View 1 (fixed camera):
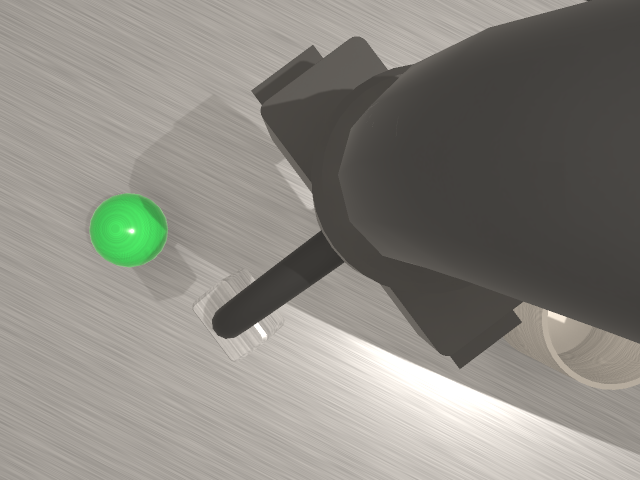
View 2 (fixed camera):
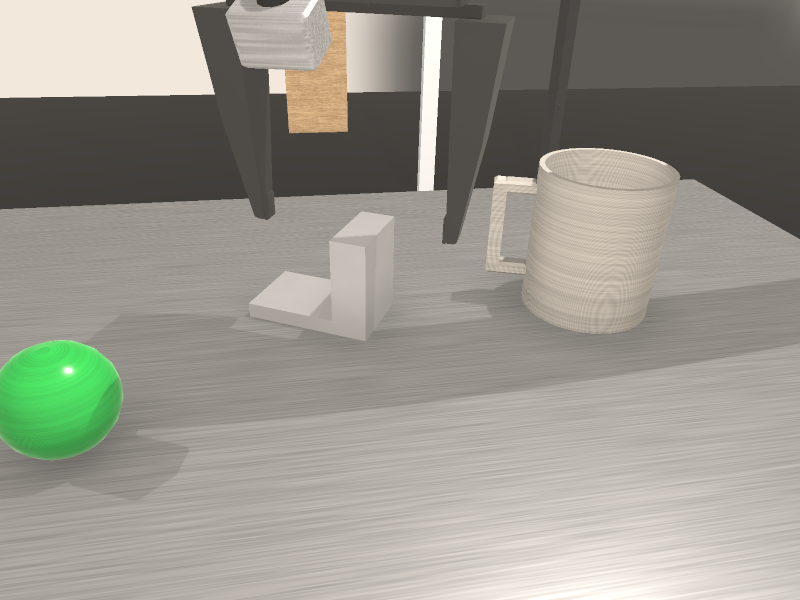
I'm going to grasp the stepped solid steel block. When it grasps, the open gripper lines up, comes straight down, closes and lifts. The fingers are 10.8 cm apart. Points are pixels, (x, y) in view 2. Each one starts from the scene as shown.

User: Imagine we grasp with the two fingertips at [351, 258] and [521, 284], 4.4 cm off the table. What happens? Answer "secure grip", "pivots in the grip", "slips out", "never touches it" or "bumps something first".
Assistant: bumps something first

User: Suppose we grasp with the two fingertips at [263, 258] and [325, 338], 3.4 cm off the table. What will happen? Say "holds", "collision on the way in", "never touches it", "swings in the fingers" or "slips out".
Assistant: never touches it

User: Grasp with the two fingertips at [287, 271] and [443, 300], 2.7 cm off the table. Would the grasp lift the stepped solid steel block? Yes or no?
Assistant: Yes

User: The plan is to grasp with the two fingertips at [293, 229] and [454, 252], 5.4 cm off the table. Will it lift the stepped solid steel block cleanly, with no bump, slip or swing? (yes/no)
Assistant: yes

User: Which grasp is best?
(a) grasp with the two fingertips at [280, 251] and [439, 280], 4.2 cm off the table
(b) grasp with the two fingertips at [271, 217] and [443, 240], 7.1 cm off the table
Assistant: (a)

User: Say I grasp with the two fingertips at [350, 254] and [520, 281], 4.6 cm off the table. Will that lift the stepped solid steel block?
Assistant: No
